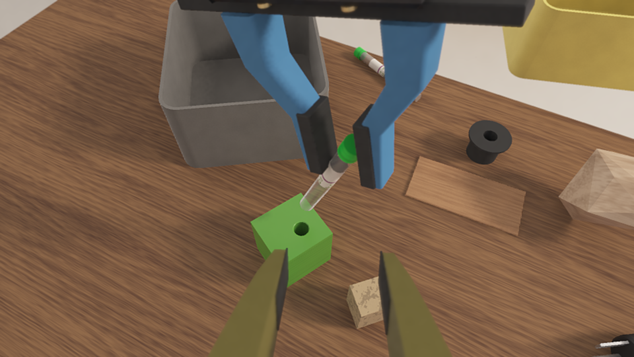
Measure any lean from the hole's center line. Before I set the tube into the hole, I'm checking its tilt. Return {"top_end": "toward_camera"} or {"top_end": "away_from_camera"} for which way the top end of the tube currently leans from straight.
{"top_end": "toward_camera"}
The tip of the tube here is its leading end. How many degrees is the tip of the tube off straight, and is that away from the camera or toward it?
12°, away from the camera
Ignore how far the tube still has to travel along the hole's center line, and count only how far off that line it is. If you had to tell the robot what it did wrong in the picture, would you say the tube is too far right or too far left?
I'd say it's too far right.
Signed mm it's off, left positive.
-3.9 mm
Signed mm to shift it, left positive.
3.9 mm
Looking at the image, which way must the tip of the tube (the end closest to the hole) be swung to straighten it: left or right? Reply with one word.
right
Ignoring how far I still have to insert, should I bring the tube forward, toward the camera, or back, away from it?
I should bring it forward.
